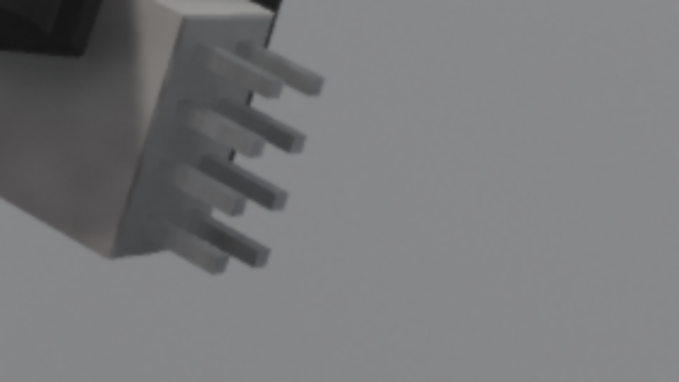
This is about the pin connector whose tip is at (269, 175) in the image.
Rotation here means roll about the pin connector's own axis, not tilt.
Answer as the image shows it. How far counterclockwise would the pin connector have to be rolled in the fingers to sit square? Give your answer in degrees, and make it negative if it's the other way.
-26
